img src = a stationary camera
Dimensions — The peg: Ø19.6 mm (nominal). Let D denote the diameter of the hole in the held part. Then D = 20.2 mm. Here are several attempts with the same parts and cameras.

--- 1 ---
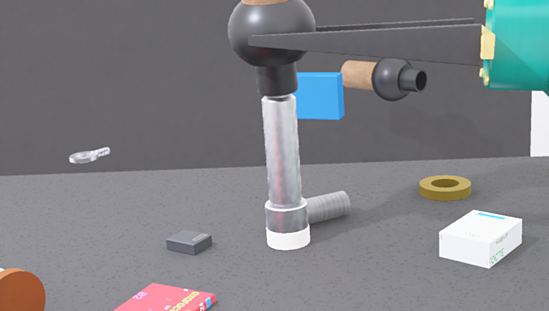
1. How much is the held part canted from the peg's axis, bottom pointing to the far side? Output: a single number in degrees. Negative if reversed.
6
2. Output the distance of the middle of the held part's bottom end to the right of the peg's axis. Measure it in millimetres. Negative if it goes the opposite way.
0
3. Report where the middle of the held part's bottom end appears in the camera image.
(277, 90)
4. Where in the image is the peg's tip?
(278, 95)

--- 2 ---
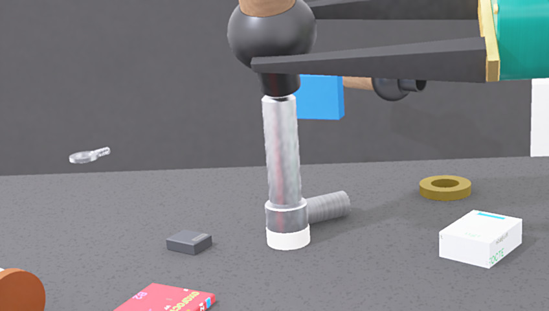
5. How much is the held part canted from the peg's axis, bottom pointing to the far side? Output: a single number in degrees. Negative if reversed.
21
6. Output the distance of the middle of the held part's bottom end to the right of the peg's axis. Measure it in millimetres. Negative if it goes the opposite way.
2
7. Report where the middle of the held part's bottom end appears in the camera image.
(280, 86)
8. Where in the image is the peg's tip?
(278, 95)

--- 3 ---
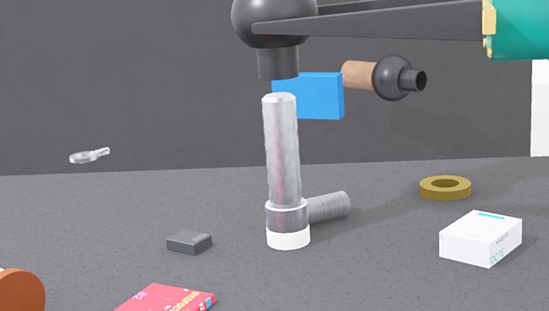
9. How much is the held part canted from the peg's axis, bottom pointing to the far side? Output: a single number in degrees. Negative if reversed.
0
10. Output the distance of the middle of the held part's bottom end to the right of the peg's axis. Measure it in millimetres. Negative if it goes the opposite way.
1
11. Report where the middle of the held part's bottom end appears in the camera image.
(279, 76)
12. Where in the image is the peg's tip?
(278, 95)

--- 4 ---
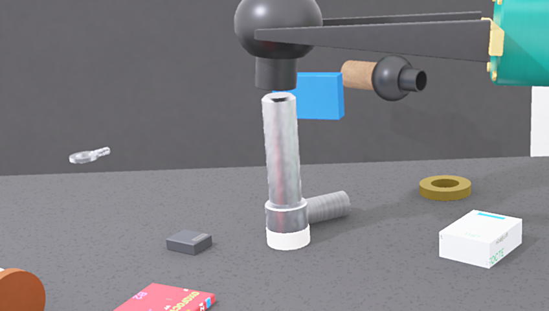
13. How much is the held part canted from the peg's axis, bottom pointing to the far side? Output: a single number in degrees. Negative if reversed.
2
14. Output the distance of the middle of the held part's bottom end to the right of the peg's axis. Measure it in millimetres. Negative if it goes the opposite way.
-1
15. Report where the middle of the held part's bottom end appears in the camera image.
(276, 86)
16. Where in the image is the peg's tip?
(278, 95)

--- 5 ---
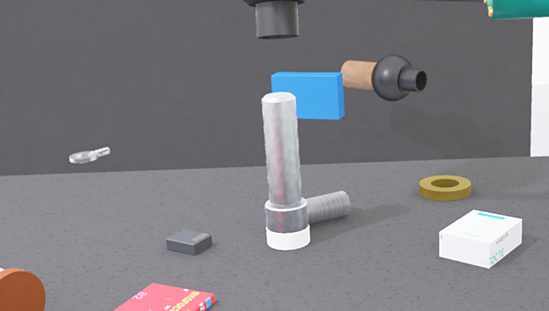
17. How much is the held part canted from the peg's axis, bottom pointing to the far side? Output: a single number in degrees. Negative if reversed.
-12
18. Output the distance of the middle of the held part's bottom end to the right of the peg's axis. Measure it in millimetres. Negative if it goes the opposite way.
2
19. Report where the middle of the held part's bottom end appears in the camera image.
(277, 37)
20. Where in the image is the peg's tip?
(278, 95)

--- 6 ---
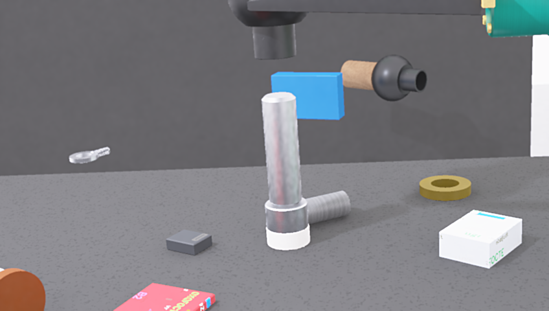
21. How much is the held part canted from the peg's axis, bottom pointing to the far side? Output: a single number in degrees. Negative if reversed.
0
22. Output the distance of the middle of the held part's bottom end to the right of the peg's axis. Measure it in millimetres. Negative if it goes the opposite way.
0
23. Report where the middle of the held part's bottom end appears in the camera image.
(275, 56)
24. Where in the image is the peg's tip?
(278, 95)

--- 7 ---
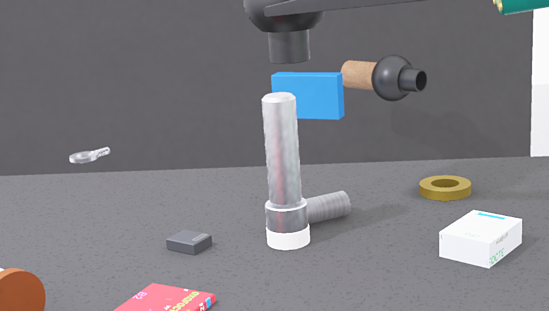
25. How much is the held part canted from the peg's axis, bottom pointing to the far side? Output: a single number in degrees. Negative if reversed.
0
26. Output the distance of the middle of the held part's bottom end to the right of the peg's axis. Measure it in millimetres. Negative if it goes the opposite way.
8
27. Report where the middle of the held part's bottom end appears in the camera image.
(290, 60)
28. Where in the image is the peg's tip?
(278, 95)

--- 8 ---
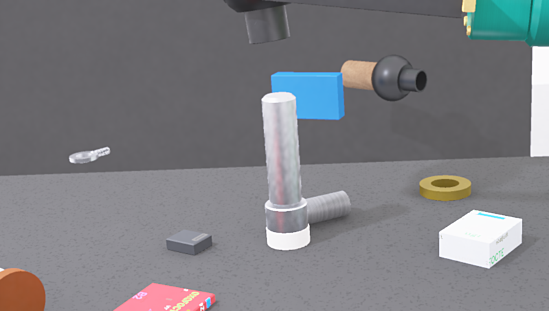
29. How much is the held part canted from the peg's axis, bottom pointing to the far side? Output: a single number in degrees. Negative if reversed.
-3
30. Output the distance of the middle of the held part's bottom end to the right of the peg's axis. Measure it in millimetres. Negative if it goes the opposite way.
-3
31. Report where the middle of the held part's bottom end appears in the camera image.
(269, 40)
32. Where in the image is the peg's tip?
(278, 95)
